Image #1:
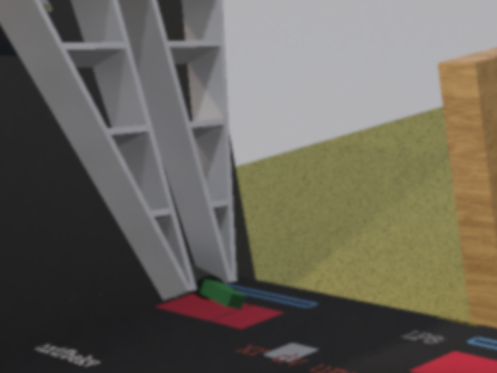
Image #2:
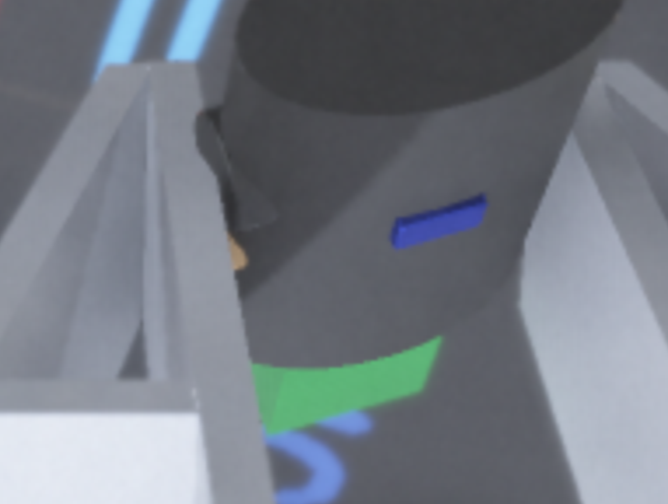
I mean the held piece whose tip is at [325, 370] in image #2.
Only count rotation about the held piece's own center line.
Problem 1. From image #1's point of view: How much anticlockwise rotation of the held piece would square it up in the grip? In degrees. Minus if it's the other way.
17.1

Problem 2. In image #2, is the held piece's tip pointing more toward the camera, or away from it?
away

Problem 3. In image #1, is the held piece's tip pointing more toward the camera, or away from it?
toward
